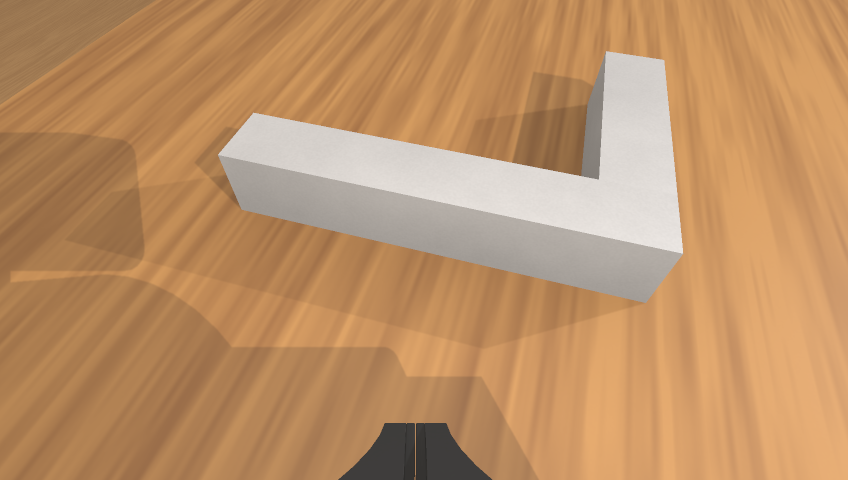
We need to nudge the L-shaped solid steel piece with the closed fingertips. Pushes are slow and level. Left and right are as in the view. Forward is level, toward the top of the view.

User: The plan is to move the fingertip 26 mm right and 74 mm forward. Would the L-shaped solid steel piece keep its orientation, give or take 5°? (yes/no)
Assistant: yes
